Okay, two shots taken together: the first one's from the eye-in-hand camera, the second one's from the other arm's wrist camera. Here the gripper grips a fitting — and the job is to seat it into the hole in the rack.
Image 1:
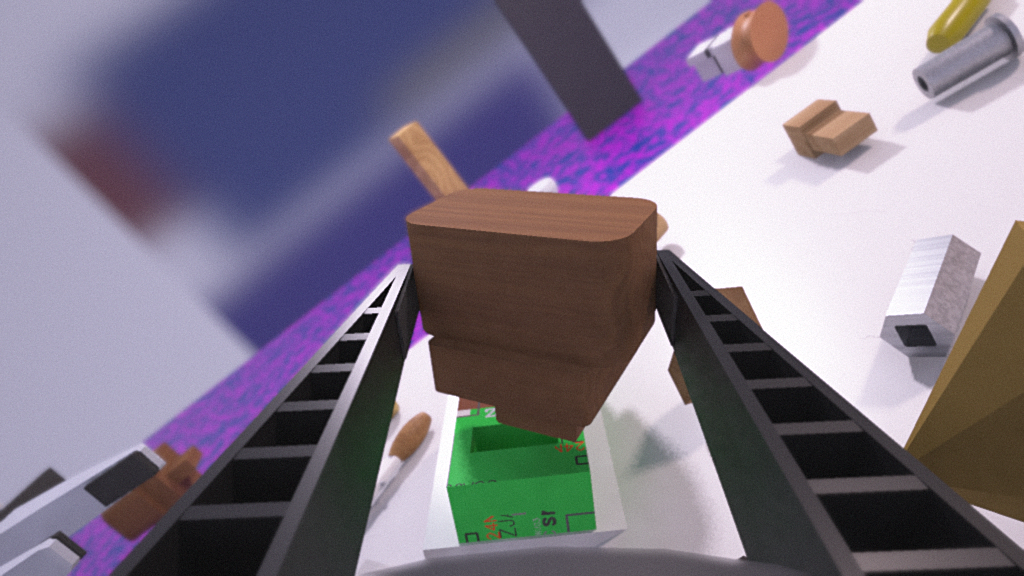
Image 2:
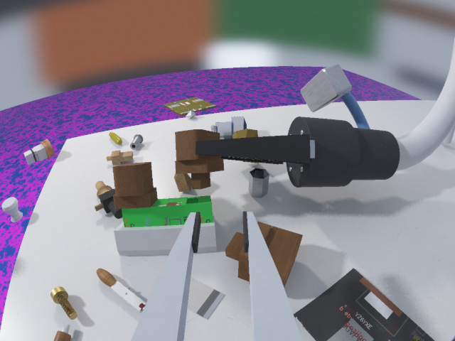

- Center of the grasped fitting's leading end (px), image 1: (543, 421)
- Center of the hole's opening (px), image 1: (514, 434)
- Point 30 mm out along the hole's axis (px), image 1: (498, 337)
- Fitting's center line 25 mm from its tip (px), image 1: (537, 333)
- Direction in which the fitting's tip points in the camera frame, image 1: [0.08, 0.91, 0.41]
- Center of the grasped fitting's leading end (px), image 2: (201, 188)
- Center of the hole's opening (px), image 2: (192, 200)
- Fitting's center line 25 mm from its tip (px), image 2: (200, 162)
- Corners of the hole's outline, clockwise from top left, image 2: (187, 198), (198, 197), (198, 202), (186, 203)
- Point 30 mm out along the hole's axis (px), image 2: (190, 169)
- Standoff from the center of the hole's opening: 10.1 mm
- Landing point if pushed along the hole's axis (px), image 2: (202, 197)
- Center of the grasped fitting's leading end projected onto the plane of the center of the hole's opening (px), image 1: (548, 454)

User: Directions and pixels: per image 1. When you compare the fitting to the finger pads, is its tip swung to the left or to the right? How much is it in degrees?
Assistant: 1 deg right

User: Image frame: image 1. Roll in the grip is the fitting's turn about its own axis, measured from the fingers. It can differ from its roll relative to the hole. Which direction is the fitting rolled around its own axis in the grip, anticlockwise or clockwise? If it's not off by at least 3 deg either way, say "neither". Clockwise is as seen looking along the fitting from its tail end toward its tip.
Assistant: Clockwise

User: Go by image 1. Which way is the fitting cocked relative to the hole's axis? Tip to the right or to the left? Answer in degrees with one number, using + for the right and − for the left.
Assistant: -3

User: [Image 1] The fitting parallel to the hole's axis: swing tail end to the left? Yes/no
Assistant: Yes

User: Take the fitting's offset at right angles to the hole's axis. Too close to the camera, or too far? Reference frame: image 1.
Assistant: Too close.

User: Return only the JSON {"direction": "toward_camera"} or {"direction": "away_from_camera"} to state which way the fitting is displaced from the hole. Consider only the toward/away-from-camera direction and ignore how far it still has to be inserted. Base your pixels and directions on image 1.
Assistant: {"direction": "toward_camera"}

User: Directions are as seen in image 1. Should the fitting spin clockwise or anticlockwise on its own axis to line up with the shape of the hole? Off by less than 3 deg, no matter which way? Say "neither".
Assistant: Anticlockwise

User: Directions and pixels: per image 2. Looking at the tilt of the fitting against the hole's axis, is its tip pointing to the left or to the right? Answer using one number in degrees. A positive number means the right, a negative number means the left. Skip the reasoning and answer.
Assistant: -1
